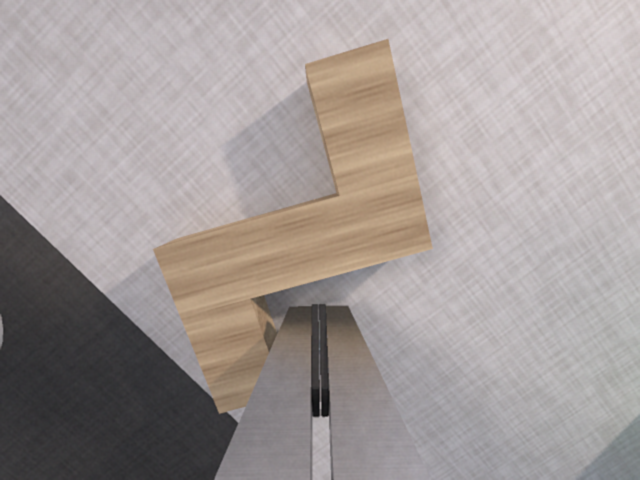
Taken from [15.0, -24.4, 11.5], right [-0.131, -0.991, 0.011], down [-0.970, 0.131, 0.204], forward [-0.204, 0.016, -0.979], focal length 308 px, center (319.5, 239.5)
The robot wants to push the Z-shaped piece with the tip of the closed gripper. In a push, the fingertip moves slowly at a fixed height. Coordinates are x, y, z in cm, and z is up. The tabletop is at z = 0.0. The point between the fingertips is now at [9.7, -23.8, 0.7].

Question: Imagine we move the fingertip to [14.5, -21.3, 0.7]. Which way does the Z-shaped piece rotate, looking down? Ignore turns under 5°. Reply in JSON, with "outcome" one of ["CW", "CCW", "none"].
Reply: {"outcome": "CW"}
